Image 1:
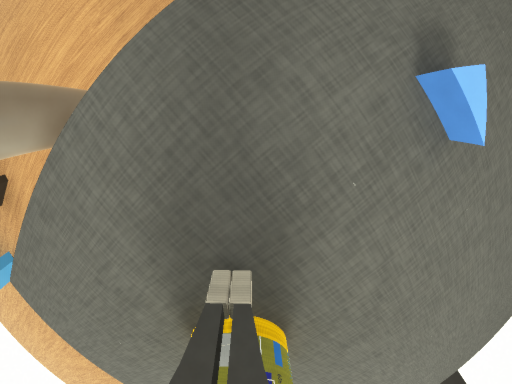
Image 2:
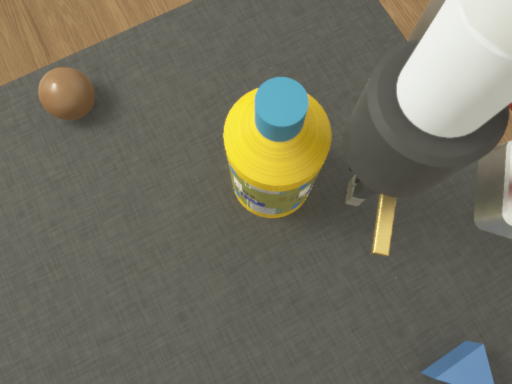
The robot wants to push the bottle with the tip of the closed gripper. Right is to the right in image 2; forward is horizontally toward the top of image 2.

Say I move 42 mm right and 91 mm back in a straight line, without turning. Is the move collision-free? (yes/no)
yes
